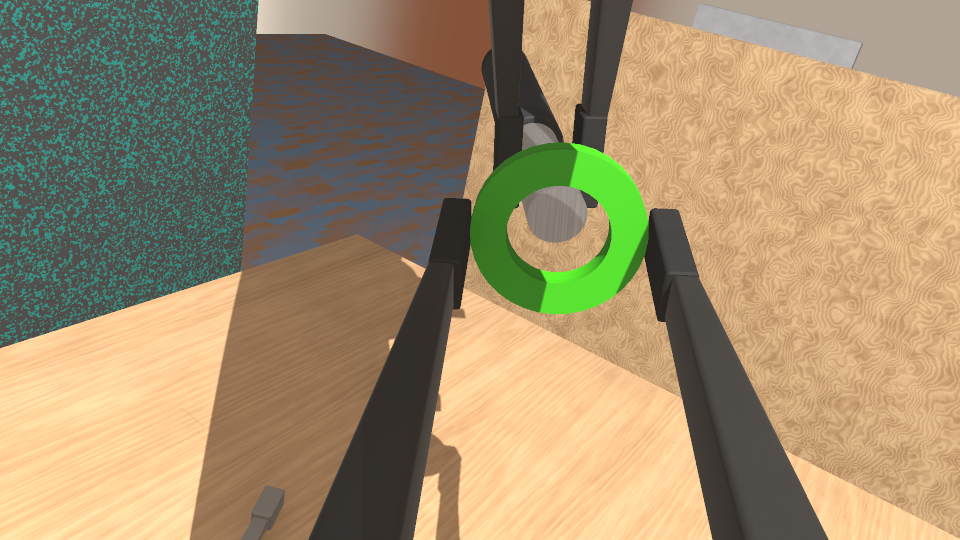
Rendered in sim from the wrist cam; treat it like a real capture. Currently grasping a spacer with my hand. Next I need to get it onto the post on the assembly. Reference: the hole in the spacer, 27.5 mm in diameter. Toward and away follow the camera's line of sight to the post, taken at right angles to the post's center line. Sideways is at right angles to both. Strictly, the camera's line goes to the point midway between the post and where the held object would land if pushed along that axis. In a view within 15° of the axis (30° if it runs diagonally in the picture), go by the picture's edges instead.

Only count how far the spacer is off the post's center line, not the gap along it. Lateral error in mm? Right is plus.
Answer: -0.9 mm

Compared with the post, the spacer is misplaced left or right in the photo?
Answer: Left

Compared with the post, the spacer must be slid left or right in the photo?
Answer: Right

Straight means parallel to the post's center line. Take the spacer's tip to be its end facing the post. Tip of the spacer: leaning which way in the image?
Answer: Right

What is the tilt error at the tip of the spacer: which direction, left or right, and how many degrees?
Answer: Right, 5°

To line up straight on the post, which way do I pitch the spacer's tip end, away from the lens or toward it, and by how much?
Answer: Toward the lens, 8°

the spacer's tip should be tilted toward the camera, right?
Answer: yes

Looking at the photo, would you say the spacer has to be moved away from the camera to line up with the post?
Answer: Yes

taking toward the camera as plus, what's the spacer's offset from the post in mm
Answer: +5.3 mm
